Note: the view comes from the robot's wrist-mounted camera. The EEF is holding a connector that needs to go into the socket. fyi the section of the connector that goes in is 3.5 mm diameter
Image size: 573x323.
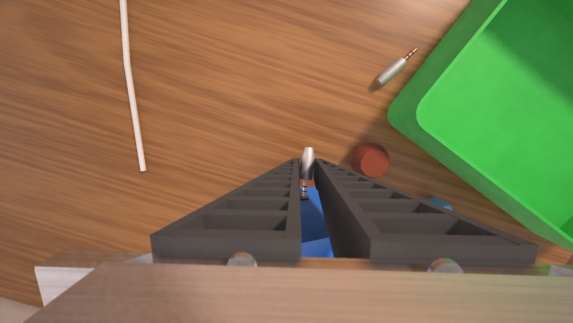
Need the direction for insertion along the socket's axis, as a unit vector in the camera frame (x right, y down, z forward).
[0.00, 0.98, 0.20]
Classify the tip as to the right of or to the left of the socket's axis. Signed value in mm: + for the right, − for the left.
+0.6
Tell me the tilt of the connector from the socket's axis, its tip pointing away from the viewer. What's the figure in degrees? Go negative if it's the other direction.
-8
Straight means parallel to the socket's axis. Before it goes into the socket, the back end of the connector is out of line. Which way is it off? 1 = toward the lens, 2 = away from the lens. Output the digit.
2
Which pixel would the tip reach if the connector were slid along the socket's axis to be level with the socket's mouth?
[303, 198]
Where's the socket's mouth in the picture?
[302, 196]
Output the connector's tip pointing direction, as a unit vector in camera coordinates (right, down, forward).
[-0.10, 0.99, 0.06]
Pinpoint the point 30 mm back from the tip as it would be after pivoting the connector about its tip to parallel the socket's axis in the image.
[304, 158]
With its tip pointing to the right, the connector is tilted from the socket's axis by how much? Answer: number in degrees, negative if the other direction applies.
-5
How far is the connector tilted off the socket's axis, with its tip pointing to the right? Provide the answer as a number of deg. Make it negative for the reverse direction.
-5
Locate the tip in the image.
[303, 196]
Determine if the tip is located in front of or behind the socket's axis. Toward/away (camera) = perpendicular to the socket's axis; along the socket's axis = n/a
in front
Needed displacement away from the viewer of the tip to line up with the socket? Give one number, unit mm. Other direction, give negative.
+3.5
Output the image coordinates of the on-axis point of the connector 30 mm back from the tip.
[307, 157]
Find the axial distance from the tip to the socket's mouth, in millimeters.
1.3 mm
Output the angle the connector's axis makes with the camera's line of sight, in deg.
78 degrees
